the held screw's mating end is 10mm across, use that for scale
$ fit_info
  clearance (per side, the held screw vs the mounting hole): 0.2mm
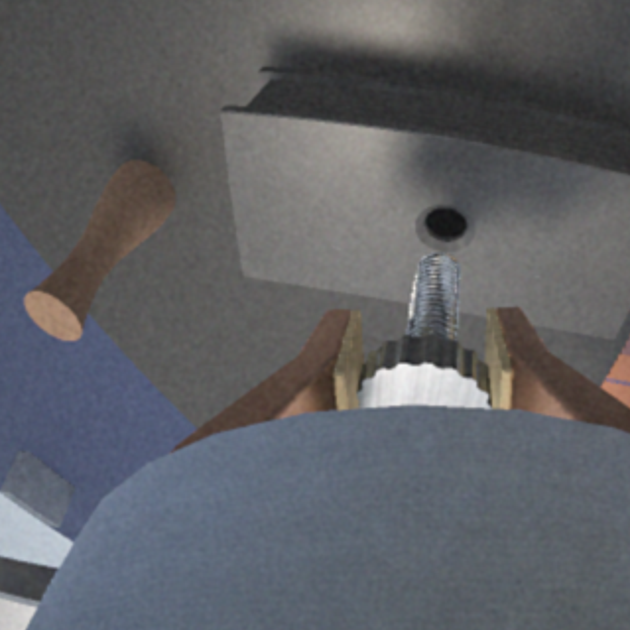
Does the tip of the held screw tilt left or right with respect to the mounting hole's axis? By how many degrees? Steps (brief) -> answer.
Tip at [439, 268]
30 mm back along its center line: [427, 367]
If it were straight, that would be at [420, 373]
The difference has a component of 6.2 px right
At about 5.34 px/mm, that's 6.2 / 5.34 = 1.2 mm
Its back end leans asin(1.2 / 30) = 2° that way, so its tip points left
So: Left, 2 degrees

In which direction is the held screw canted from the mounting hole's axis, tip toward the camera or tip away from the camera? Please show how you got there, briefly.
If it were straight, the held screw would be seen about 42° from end-on
It's seen about 38° from end-on
Its back end leans 42 - 38 = 4° toward the camera, so its tip points away from the camera
So: Away
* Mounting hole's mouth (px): [445, 229]
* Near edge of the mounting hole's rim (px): [448, 211]
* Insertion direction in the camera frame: [0.11, -0.75, 0.65]
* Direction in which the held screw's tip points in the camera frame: [0.06, -0.71, 0.70]
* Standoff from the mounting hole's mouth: 12.2 mm
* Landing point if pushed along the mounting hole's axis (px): [445, 235]
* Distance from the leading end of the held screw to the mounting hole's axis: 1.8 mm
